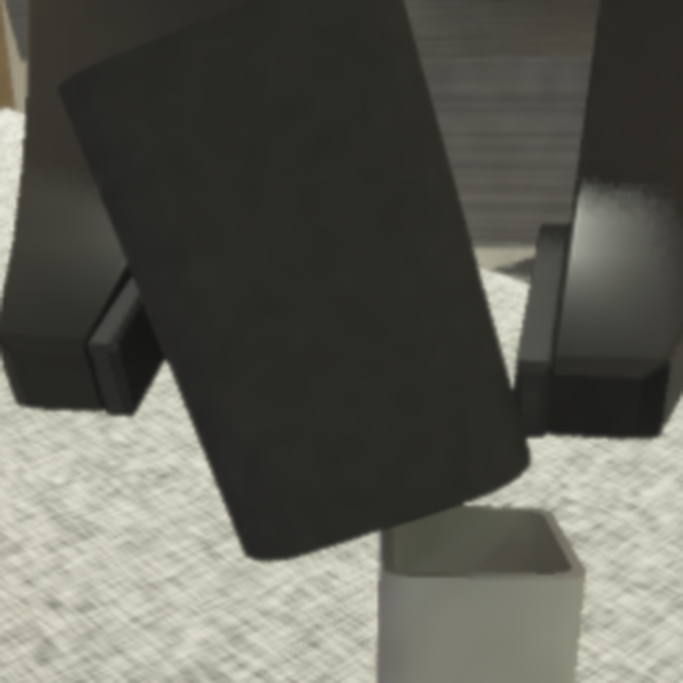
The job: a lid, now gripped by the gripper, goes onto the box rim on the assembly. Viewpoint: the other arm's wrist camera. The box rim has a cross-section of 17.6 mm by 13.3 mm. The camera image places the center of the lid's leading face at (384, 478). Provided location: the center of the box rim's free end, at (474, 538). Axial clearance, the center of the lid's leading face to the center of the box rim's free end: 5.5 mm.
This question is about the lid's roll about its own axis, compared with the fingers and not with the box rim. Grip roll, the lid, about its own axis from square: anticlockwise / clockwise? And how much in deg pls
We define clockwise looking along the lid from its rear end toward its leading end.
Anticlockwise, 12°
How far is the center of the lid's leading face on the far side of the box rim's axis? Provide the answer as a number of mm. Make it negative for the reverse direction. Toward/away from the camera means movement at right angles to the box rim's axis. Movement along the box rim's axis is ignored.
-6
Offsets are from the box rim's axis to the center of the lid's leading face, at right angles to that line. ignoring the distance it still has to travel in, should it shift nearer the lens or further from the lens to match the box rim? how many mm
further from the lens, 6 mm
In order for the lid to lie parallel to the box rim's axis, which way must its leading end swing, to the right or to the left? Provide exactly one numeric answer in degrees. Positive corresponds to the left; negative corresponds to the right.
20
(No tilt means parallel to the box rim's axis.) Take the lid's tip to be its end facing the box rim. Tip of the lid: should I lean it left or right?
Left.
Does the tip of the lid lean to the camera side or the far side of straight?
It leans to the far side, by 3°.
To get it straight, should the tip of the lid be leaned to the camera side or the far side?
Lean it 3° to the camera side.
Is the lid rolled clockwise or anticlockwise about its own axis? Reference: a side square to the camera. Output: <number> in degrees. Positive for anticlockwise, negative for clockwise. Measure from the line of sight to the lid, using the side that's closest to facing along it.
-4
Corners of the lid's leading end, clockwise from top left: (268, 477), (499, 399), (544, 480), (238, 579)
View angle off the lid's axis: 75°
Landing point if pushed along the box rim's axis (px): (382, 559)
